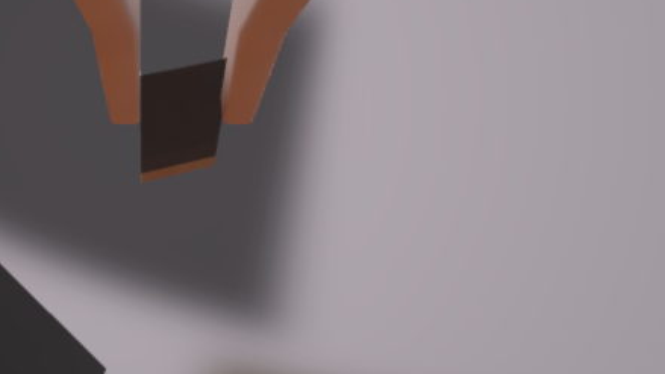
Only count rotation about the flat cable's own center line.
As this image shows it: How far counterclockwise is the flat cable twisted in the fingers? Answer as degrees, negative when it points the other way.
15
